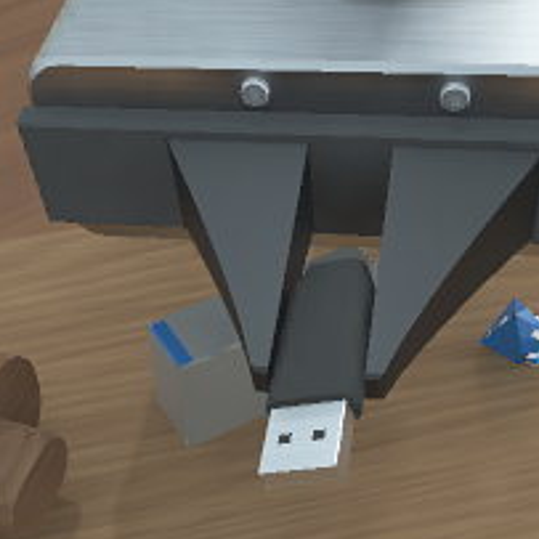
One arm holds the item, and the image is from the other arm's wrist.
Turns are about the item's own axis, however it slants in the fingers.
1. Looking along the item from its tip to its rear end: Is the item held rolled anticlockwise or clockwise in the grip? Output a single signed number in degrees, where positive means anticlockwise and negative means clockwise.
17

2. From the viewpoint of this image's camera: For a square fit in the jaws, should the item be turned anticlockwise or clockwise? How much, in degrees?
Clockwise, 17 deg
